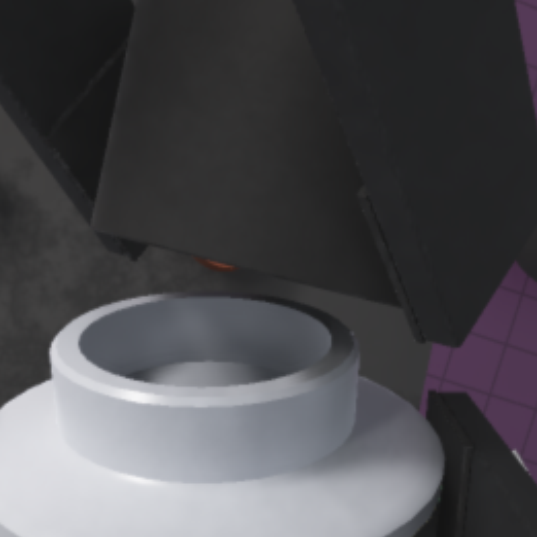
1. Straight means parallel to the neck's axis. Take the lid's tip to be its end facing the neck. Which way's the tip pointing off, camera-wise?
Toward the camera.

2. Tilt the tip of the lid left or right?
Right

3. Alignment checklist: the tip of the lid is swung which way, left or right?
left

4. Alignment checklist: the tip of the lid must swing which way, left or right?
right

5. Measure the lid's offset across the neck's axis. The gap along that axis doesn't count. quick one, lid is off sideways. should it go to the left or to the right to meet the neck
to the left

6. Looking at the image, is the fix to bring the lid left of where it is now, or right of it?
The fix is to bring it left.
